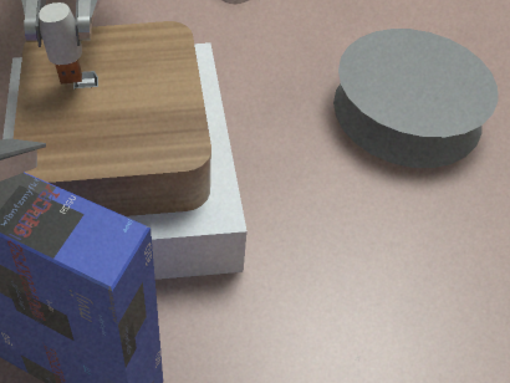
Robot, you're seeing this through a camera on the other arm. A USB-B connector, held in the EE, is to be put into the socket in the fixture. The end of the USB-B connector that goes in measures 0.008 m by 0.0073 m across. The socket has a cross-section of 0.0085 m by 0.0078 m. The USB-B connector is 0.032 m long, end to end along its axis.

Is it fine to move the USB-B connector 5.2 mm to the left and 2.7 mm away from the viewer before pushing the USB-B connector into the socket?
No. That move goes the wrong way. Swing the USB-B connector's top 4° to the right, pivoting on its tip. Move the USB-B connector 5.2 mm to the right and 2.7 mm away from the viewer. Then push it straight in.

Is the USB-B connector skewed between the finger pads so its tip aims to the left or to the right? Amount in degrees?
right, 6°
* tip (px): (71, 76)
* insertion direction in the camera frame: [0.04, 0.73, 0.68]
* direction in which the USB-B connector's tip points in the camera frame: [0.11, 0.73, 0.67]
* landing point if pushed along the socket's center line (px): (73, 86)
